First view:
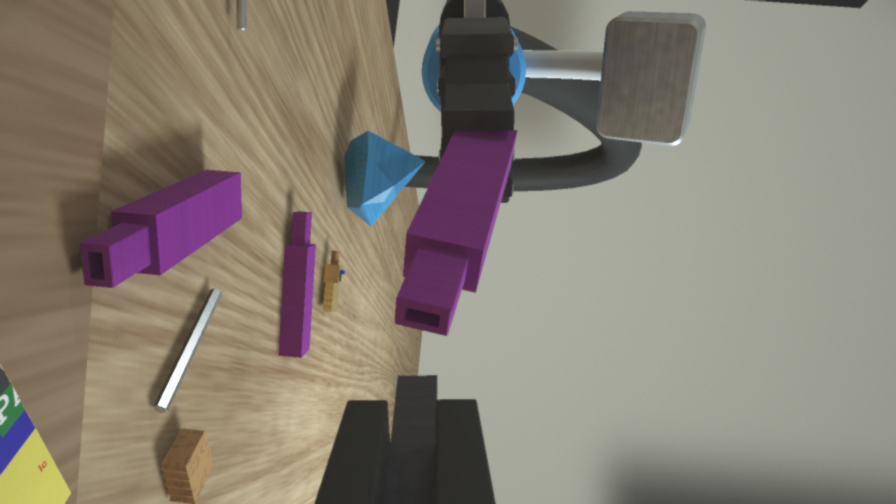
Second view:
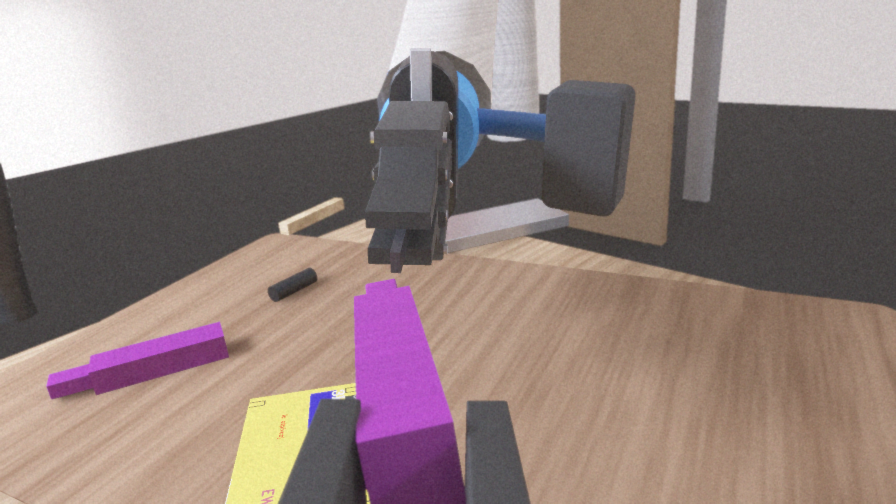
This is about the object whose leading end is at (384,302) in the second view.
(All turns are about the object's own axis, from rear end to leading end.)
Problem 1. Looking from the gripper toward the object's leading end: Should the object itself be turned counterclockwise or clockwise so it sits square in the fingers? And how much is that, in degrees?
9° clockwise
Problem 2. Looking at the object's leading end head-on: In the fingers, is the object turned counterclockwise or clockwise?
clockwise
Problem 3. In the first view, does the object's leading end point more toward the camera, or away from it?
toward
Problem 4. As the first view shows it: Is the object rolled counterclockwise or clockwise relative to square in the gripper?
clockwise
